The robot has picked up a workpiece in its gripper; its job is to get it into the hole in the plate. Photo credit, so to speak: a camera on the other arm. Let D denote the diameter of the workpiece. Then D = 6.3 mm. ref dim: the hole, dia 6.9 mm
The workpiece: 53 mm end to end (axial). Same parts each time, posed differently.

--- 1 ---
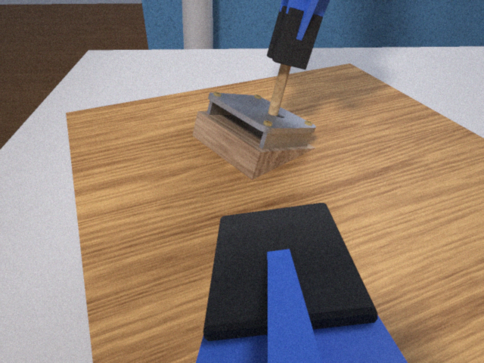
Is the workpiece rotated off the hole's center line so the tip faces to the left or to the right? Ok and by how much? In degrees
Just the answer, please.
Right, 2.0°
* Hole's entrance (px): [278, 115]
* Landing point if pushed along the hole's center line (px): [272, 114]

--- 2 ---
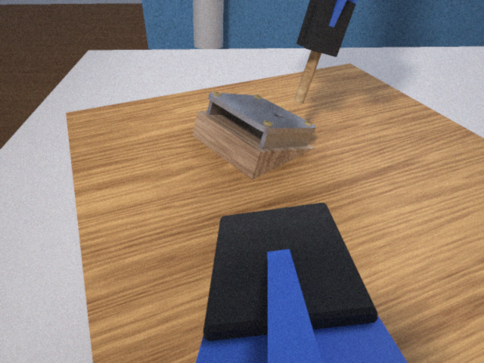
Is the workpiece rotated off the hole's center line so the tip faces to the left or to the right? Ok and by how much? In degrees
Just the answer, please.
Left, 1.2°
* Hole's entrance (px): [278, 115]
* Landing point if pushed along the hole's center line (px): [293, 118]

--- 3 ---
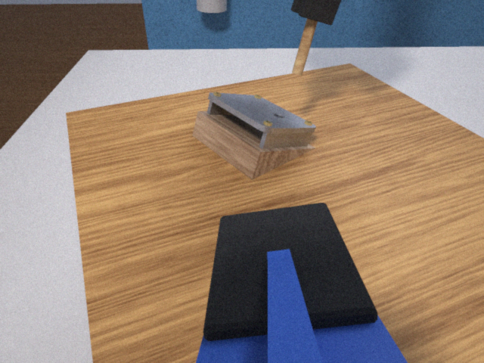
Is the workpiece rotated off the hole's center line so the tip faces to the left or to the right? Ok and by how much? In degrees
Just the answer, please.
Right, 1.8°
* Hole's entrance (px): [278, 115]
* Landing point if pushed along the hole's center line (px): [283, 116]

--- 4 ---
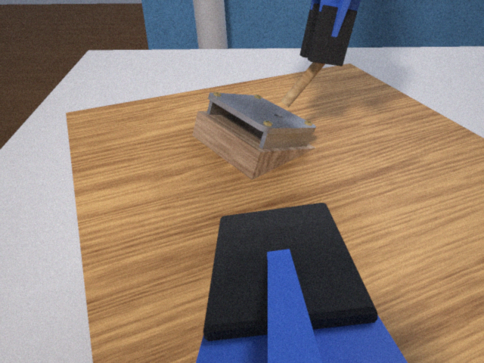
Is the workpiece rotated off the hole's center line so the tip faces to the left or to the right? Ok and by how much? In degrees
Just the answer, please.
Left, 22.6°
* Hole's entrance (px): [278, 115]
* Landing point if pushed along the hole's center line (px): [280, 117]

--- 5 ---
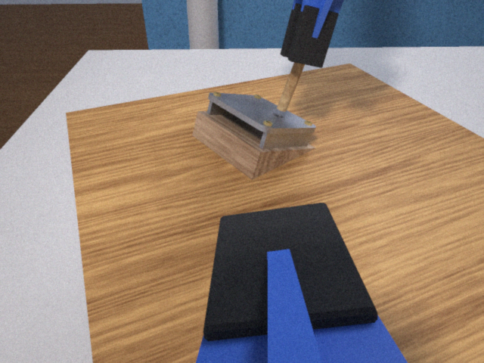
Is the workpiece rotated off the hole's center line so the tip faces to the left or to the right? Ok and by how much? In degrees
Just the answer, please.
Left, 3.6°
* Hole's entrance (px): [278, 115]
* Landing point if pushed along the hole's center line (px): [279, 115]

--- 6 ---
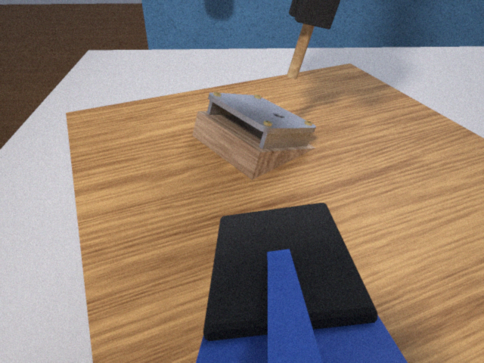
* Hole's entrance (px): [278, 115]
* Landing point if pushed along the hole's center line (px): [279, 116]

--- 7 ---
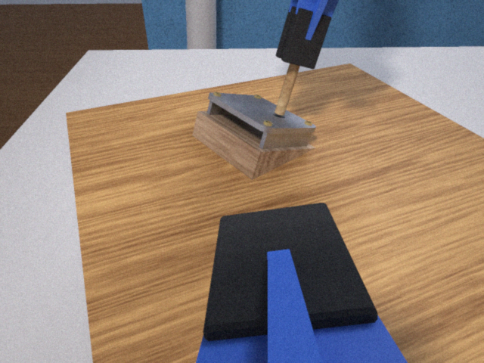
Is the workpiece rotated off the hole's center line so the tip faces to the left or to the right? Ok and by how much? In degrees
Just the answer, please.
0.0°
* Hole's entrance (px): [278, 115]
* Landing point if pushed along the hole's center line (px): [278, 115]

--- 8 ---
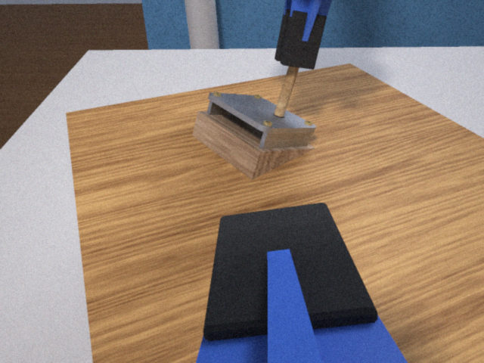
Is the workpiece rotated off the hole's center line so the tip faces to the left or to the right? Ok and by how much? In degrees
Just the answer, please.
0.0°
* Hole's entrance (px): [278, 115]
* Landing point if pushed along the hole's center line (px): [278, 115]
